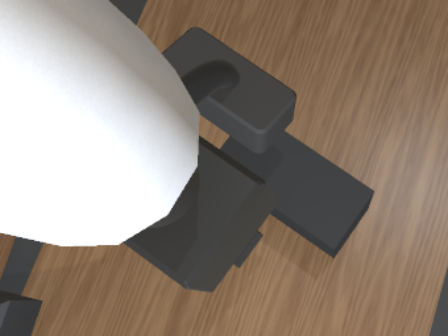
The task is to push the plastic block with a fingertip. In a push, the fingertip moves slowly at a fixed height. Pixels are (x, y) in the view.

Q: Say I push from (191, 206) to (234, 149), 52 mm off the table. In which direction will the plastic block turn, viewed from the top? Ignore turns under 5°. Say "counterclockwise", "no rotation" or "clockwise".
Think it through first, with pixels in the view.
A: In the view, it goes mostly up.
The center of mass is at (294, 187). Projected to the push's height, it's at (292, 181).
The push's line passes left of the center of mass.
Pushing up, left of the center of mass, turns it clockwise.
Answer: clockwise
